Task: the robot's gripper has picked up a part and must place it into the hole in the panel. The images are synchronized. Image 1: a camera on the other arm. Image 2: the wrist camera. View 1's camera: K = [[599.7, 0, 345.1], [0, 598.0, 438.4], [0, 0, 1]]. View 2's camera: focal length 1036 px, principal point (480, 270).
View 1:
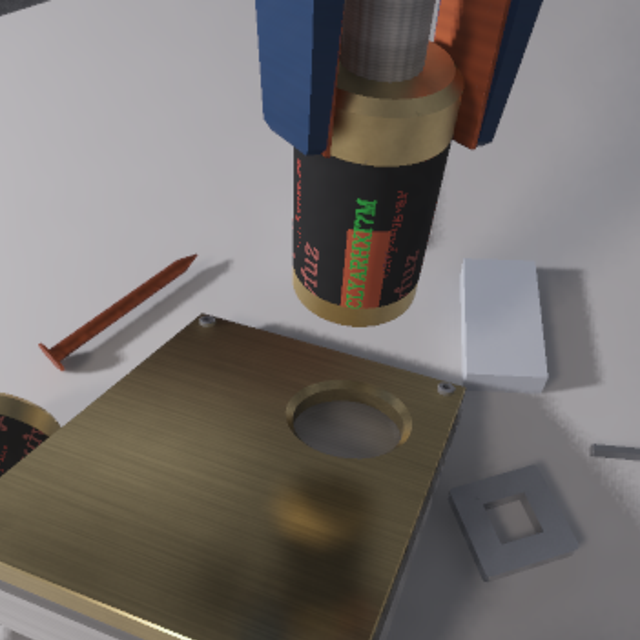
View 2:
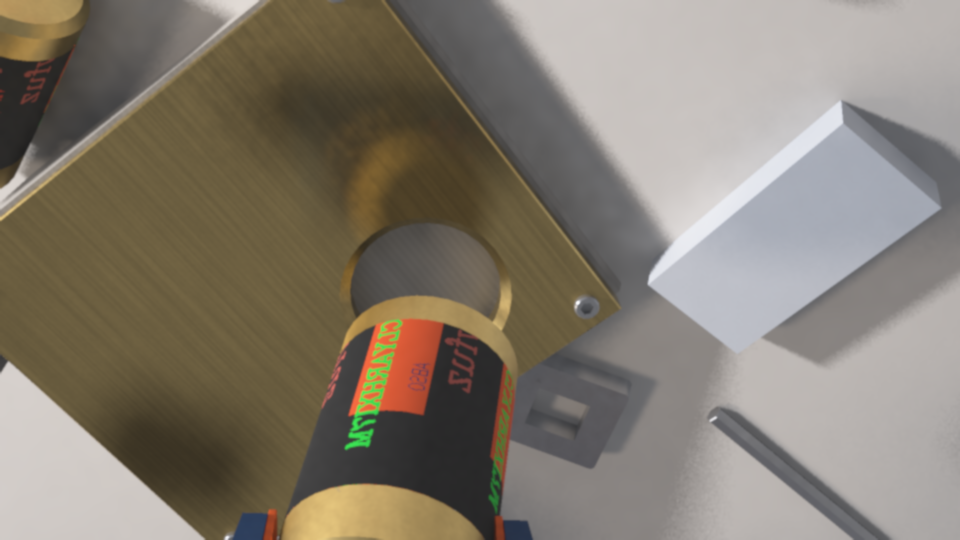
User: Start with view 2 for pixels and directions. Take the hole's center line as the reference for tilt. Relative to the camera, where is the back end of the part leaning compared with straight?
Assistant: Away from the camera
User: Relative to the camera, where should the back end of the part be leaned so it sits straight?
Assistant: Toward the camera
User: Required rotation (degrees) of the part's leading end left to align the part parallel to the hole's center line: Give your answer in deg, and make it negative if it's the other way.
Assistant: 9
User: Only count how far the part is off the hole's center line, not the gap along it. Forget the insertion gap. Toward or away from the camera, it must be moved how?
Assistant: Away from the camera
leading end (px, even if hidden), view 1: (354, 288)
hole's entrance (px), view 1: (349, 416)
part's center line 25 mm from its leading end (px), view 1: (364, 199)
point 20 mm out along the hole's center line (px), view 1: (357, 355)
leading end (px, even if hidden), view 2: (431, 357)
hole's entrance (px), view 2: (425, 297)
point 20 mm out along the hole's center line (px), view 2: (426, 343)
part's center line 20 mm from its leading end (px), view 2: (412, 441)
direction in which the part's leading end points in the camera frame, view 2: [0.12, -0.60, 0.79]
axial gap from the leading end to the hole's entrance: 36 mm
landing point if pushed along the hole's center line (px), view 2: (429, 271)
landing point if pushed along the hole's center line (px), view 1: (340, 403)
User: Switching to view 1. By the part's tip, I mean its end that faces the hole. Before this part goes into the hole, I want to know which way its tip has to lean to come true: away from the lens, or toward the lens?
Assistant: Toward the lens
